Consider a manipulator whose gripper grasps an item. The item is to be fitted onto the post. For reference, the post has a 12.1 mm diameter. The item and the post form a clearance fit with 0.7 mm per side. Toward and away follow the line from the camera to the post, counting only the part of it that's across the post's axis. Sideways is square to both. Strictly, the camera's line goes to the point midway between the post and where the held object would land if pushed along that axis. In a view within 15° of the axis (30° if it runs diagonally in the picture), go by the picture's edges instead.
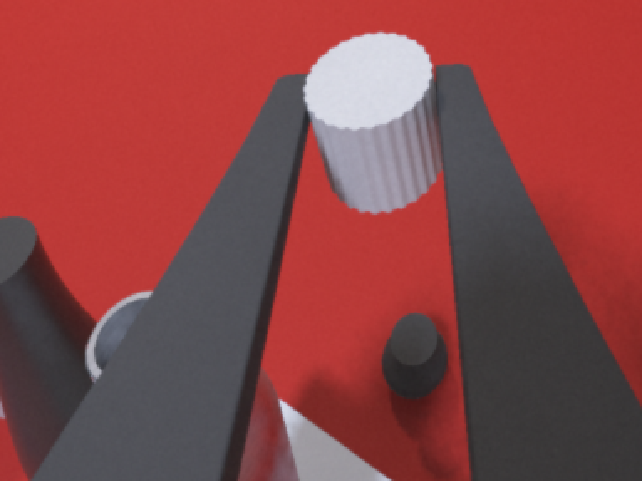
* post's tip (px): (133, 335)
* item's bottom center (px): (386, 158)
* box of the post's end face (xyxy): [84, 290, 179, 385]
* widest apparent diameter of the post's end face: 113 px
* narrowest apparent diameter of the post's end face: 73 px
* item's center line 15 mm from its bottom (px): (371, 89)
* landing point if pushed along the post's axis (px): (389, 209)

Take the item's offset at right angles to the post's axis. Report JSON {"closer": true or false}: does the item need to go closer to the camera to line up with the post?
{"closer": true}

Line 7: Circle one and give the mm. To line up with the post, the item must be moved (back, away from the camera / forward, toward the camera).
Forward, toward the camera, 2.3 mm

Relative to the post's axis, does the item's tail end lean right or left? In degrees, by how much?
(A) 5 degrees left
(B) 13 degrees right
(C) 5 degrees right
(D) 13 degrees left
A

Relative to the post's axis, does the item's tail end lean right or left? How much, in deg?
left, 5 degrees

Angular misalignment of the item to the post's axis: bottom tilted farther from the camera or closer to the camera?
closer

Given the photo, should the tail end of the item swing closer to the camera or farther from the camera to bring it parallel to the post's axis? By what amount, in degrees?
closer, 4 degrees
